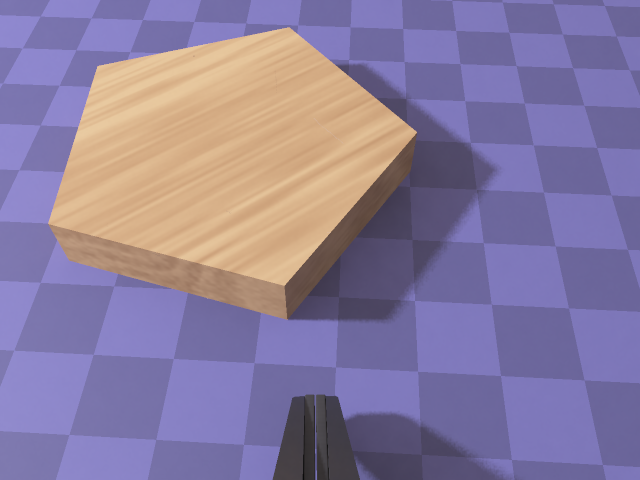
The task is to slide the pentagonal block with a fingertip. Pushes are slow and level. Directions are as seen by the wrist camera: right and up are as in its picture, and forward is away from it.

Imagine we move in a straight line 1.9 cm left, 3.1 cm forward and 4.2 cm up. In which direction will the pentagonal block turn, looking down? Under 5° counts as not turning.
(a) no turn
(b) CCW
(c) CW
a
